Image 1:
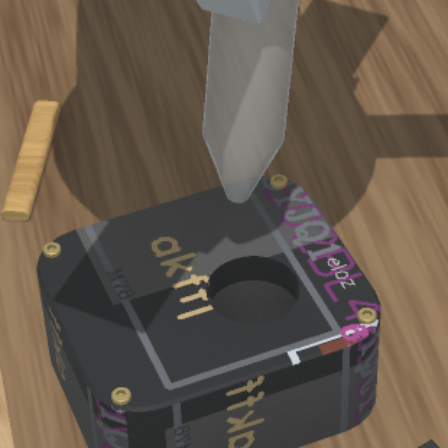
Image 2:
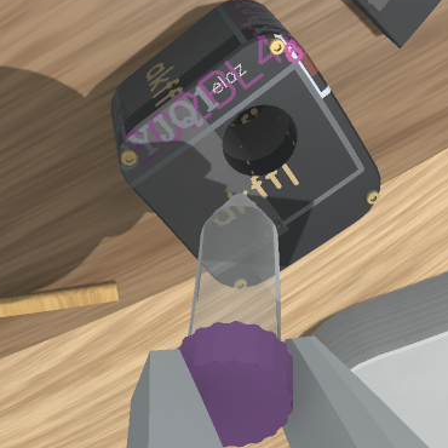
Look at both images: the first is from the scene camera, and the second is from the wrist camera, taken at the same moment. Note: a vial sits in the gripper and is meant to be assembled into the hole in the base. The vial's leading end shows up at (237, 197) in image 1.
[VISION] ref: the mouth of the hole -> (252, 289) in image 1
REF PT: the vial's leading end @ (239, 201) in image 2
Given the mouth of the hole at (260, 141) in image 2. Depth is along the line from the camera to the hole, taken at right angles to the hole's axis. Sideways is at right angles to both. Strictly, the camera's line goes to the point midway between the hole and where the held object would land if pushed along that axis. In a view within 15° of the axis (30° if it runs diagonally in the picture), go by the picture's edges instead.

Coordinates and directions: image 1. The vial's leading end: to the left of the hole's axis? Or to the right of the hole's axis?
Left
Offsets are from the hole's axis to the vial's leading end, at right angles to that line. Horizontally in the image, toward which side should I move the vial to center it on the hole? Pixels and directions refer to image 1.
The right.
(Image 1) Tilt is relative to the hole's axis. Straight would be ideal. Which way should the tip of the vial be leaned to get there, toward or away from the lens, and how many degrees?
Away from the lens, 12.1°
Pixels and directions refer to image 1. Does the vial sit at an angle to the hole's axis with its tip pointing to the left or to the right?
Left
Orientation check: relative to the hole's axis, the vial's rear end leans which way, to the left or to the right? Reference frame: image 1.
Right
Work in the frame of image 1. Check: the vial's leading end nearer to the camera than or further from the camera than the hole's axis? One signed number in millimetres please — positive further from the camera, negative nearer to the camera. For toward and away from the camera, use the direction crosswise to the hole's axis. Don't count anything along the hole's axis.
10.7
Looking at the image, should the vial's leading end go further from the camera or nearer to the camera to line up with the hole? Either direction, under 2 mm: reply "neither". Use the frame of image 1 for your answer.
Nearer
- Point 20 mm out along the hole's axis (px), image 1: (251, 224)
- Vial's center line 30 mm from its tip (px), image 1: (248, 76)
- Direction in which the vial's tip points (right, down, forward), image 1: [-0.05, 0.86, 0.51]
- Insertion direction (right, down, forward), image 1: [0.05, 0.73, 0.68]
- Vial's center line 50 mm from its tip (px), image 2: (233, 349)
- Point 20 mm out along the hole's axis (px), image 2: (281, 183)
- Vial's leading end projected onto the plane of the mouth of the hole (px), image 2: (224, 161)
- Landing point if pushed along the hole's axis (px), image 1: (239, 255)
